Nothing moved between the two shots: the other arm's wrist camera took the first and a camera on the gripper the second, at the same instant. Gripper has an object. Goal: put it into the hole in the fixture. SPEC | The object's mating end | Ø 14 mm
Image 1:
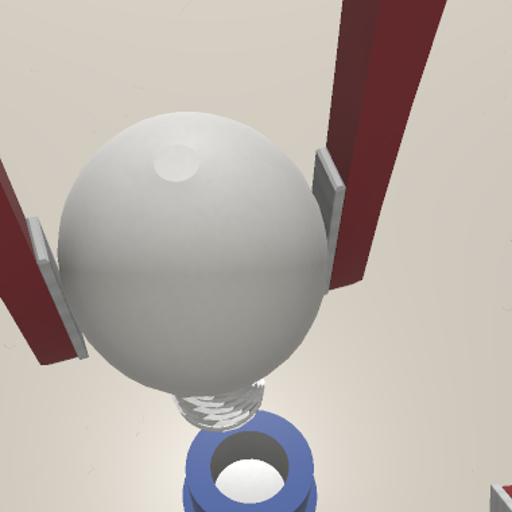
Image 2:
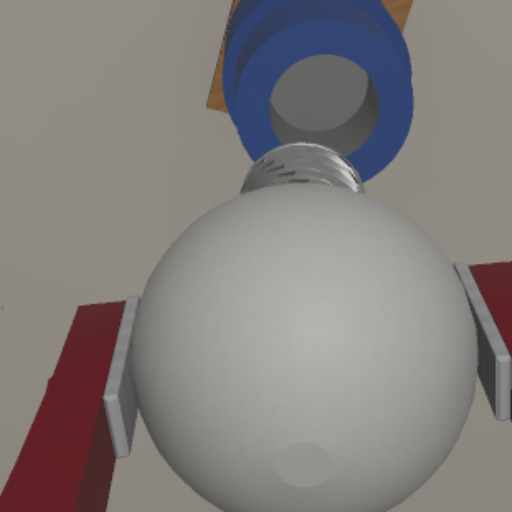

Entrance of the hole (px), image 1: [249, 466]
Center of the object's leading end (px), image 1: [219, 391]
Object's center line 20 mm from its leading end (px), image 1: [205, 319]
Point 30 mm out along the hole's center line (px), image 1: [249, 389]
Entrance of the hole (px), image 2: [324, 109]
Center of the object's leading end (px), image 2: [302, 197]
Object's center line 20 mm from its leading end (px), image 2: [302, 288]
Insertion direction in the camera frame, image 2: [-0.02, -0.42, 0.91]
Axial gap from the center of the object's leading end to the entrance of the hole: 32.0 mm
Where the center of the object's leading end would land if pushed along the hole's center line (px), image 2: [290, 112]
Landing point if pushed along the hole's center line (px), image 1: [226, 473]
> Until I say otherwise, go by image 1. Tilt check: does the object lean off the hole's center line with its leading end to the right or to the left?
Right
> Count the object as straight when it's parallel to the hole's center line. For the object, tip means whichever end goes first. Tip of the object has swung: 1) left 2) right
2
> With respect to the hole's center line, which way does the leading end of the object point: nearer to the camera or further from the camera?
Further
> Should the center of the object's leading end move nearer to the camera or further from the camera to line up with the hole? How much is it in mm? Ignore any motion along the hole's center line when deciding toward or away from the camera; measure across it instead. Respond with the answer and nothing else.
1.2 mm further
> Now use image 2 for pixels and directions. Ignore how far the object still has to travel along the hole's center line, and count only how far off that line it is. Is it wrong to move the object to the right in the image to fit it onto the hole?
No
